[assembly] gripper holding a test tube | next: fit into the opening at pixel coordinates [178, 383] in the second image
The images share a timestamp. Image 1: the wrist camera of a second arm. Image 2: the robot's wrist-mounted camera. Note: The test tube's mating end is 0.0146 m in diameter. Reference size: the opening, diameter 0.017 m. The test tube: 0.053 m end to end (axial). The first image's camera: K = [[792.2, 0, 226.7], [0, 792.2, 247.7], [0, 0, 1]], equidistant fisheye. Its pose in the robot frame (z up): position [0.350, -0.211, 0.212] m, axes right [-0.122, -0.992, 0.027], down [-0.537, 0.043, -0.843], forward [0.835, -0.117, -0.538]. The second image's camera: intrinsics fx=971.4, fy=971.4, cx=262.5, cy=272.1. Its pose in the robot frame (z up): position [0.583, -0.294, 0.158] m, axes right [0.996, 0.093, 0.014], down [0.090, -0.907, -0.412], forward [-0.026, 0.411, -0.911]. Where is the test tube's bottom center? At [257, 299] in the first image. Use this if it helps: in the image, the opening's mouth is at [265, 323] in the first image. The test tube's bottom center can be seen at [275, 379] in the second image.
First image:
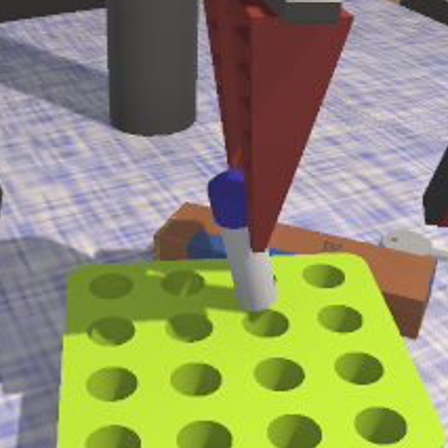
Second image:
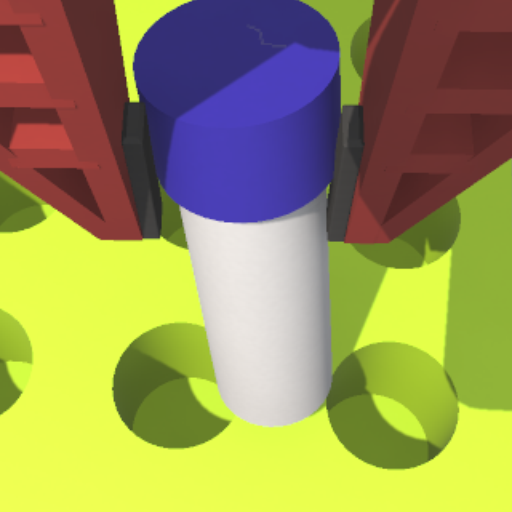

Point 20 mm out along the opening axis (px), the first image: [269, 277]
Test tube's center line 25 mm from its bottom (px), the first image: [246, 248]
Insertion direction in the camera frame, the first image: [-0.03, 0.84, 0.54]
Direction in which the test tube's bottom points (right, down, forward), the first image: [0.18, 0.75, 0.64]
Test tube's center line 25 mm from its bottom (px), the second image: [260, 258]
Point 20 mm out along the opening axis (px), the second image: [166, 328]
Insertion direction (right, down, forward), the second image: [-0.01, 0.41, 0.91]
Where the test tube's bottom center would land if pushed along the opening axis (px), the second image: [274, 383]
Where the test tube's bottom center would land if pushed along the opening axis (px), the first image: [257, 303]
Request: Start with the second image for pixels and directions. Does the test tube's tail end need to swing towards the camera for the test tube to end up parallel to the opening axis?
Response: Yes
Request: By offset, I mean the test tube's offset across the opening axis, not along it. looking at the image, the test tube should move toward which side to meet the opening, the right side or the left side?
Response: the left side
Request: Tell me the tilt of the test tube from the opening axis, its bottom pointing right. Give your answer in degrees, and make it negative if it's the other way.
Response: 4
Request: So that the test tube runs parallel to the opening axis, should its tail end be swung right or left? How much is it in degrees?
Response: 4° right
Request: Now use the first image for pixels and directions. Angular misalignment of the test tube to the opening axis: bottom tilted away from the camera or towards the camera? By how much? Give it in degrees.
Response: 9° away
